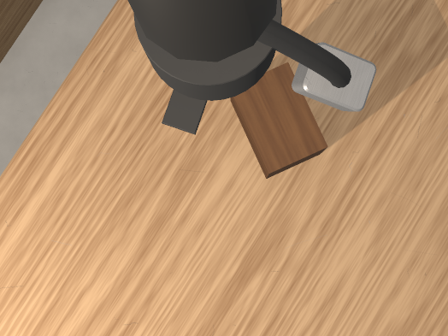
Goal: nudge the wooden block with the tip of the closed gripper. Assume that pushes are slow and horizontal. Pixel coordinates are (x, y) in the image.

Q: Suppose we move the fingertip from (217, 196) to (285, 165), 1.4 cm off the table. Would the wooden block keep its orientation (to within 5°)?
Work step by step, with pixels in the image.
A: In the image, it goes mostly right.
The center of mass is at (276, 122).
The push's line passes below the center of mass.
Pushing right, below the center of mass, turns it counterclockwise.
Answer: No
